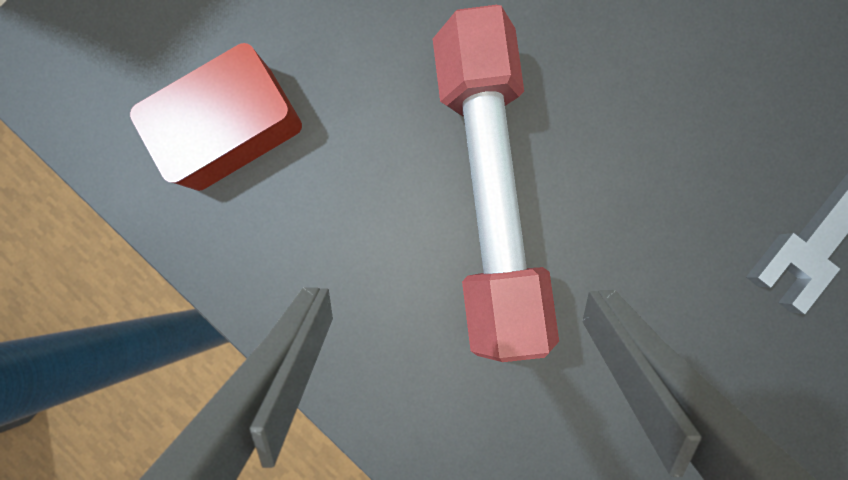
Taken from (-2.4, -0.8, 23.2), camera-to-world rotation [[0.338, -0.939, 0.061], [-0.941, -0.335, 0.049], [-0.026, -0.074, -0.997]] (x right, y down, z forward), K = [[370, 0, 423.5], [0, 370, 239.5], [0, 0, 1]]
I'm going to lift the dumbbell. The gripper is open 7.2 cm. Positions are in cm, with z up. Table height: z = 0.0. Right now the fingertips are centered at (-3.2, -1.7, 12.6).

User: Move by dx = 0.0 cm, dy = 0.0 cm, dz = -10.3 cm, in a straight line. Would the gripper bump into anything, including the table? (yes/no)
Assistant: yes

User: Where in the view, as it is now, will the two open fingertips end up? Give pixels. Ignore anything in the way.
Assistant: (381, 285) and (509, 286)

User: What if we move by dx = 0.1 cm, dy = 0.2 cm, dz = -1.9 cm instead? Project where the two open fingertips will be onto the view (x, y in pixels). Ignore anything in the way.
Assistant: (341, 293) and (555, 295)

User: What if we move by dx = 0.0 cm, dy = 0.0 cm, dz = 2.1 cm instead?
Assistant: (306, 312) and (621, 315)
